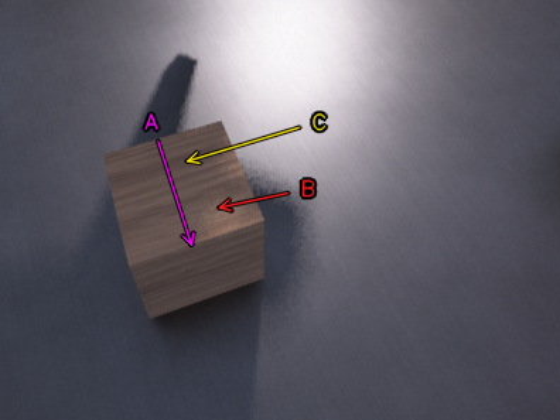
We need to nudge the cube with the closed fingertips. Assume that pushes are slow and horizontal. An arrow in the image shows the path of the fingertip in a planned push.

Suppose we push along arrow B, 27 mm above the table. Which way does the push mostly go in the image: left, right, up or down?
left

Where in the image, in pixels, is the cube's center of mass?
(186, 218)

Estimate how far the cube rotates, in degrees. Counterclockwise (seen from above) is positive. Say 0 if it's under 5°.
0
